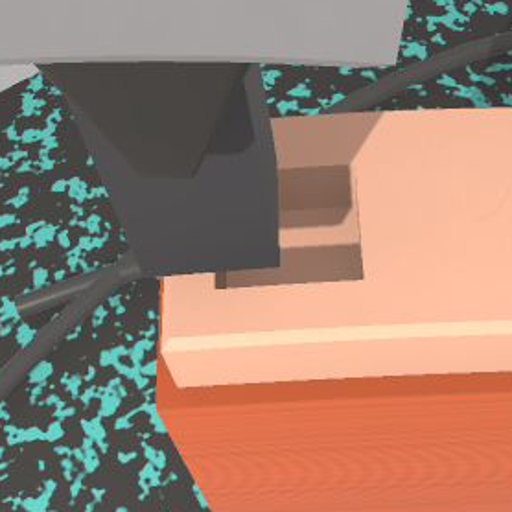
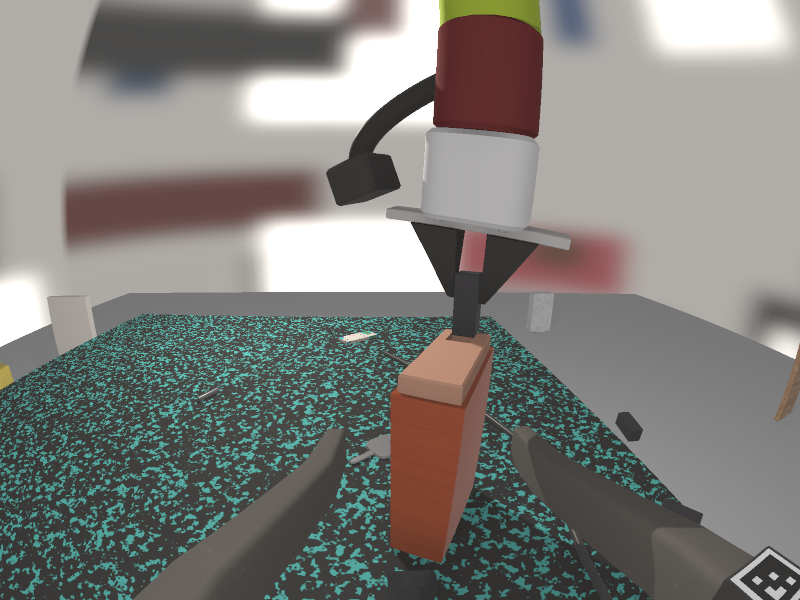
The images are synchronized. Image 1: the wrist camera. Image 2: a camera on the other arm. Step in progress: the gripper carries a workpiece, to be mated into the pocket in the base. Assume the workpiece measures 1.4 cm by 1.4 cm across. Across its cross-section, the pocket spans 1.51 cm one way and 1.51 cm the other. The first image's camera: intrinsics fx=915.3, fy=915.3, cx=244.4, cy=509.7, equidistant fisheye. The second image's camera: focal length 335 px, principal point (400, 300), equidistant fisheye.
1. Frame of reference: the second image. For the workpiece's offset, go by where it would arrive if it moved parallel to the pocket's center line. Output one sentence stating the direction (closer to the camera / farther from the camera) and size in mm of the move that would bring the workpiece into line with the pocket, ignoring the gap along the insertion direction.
Move it 7.4 mm closer to the camera.
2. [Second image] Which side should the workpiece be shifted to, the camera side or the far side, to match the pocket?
The camera side, 7.4 mm.
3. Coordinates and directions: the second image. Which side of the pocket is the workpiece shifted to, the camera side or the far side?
The far side, 7.4 mm.
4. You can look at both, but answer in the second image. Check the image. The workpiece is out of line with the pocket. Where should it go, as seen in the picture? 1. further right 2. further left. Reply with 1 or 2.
2
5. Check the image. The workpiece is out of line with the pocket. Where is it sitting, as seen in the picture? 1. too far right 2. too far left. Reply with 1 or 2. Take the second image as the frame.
1
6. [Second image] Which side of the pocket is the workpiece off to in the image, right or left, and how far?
Right, 2.6 mm
